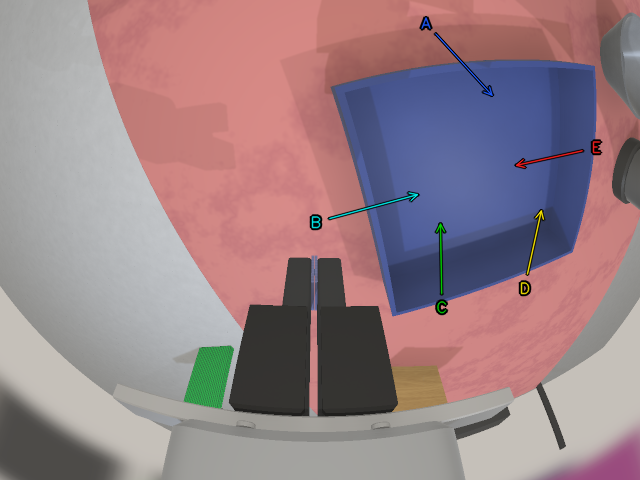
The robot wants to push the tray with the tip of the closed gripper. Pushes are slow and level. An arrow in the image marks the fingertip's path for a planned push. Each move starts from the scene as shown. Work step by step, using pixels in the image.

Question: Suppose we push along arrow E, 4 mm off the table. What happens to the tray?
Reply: Center of mass: (488, 177)
Path: (582, 150) to (516, 165)
The line of the push goes through the center of mass.
That leaves almost no lever to turn it.
Answer: It slides along with almost no turn.

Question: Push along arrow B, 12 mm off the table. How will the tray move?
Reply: Center of mass: (488, 177)
Path: (329, 218) to (417, 194)
The line of the push goes through the center of mass.
That leaves almost no lever to turn it.
Answer: It slides along with almost no turn.
